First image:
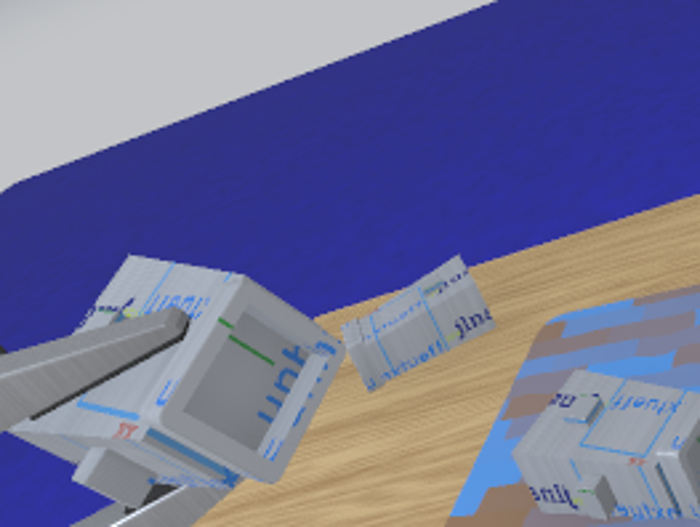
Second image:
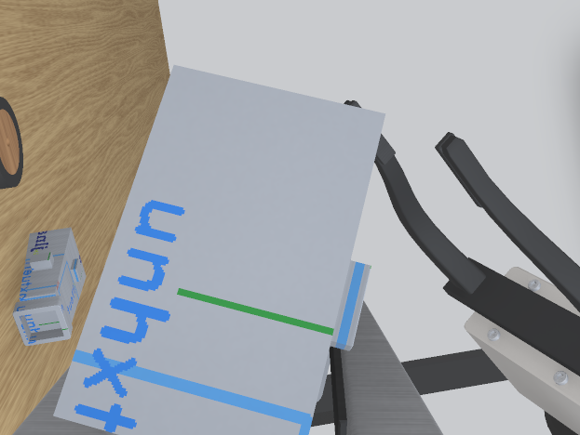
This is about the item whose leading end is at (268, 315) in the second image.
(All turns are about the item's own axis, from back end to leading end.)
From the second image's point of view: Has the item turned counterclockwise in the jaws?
No

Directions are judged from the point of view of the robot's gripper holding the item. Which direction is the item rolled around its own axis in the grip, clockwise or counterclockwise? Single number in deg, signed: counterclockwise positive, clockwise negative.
-14

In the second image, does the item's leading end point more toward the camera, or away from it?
Away
